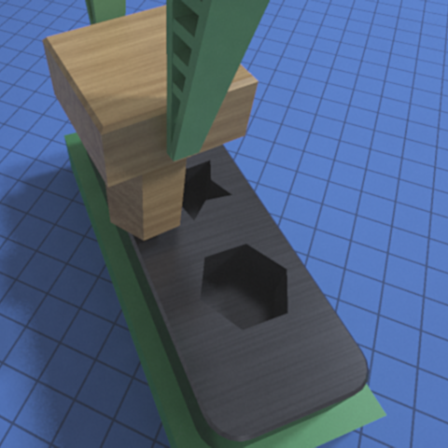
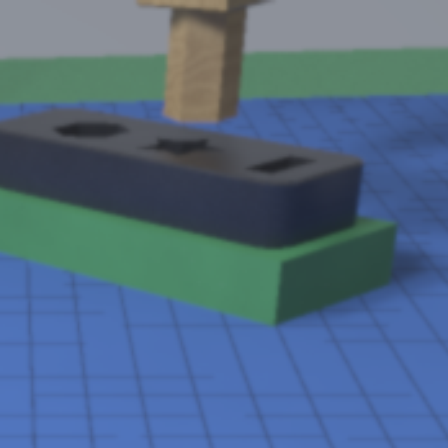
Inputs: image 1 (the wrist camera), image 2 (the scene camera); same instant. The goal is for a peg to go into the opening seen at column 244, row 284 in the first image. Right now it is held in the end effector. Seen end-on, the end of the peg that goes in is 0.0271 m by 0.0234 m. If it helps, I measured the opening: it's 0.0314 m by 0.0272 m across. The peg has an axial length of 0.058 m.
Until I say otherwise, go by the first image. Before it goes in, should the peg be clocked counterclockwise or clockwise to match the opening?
clockwise
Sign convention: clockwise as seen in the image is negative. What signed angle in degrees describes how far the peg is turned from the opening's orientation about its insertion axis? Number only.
6.2
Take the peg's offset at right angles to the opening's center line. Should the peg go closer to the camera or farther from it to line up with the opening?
Closer
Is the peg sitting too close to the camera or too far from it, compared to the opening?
Too far
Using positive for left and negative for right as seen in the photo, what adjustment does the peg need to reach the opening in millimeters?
-36.2 mm
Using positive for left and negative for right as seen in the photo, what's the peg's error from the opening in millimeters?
+36.2 mm
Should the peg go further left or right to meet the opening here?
right
